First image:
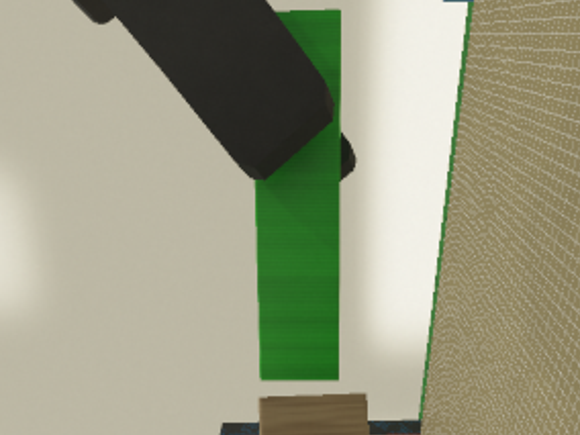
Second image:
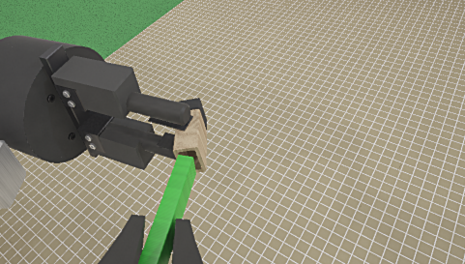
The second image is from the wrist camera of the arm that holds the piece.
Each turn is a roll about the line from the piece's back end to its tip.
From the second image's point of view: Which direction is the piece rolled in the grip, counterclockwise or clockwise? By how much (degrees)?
counterclockwise, 12.1°
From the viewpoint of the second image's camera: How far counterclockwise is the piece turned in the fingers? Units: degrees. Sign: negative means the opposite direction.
12.1
